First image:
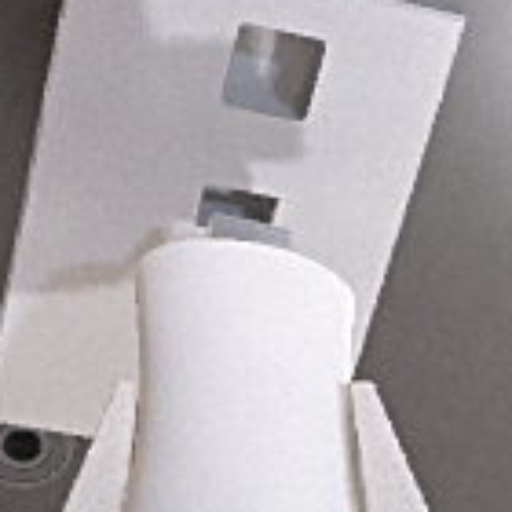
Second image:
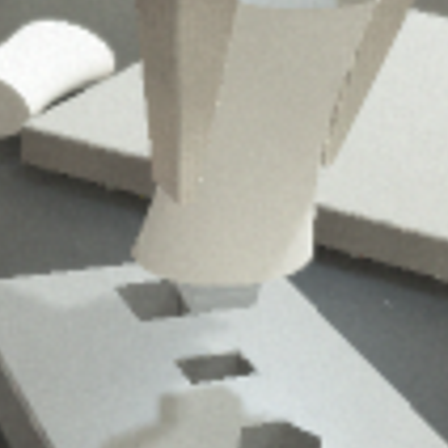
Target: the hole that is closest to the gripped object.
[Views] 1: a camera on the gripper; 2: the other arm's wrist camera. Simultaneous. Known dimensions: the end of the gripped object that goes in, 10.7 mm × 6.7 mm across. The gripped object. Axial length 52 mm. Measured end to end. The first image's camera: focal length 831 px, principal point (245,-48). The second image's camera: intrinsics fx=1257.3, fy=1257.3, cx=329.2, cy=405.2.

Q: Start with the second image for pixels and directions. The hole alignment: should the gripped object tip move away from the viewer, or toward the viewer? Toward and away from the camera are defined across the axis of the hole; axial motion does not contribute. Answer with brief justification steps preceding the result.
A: The second image: tip at (215,296), hole at (215,366)
The first image: tip at (244,238), hole at (235,212)
Let g be the gap along the axis, d the offset away from the second image's camera, and s the offset to the right in the second image
s ≈ -1.0 mm
In the second image it looks 10.5 mm out along the axis: 0.86 g + 0.52 d = 10.5
In the first image it looks 3.3 mm out along the axis: 0.52 g - 0.63 d + 0.58 s = 3.3
Solving: g = 10.6 mm, d = 2.6 mm
So: toward
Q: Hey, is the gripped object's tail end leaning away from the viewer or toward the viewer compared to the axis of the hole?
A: toward
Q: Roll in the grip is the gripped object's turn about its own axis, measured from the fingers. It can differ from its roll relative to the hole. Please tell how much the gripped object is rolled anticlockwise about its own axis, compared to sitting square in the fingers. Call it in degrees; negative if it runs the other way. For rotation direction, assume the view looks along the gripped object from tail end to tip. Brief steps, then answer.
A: Across its tip, its midline runs from (184,300) to (245,293)
Square in the fingers, that would run from (188,305) to (241,288)
So it's rolled about 15° clockwise
So: -15
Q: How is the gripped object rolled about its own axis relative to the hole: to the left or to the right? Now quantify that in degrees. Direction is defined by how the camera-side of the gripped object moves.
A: left, 1 degree
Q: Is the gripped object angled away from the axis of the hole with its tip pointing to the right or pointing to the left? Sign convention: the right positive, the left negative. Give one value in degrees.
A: -6
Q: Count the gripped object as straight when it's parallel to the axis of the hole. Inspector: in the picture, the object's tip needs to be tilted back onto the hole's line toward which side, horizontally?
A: Right
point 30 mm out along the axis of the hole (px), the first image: (243,357)
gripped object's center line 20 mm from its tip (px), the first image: (244,369)
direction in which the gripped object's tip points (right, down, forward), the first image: [0.00, -0.43, 0.90]
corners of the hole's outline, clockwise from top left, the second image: (174,360), (238,350), (257,372), (192,383)
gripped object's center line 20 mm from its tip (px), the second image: (238,188)
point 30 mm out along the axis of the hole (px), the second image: (231,187)
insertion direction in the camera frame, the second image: [-0.12, 0.84, 0.54]
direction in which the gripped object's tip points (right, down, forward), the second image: [-0.23, 0.71, 0.66]
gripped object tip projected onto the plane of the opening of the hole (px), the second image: (210,357)
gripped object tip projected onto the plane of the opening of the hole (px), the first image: (242,196)
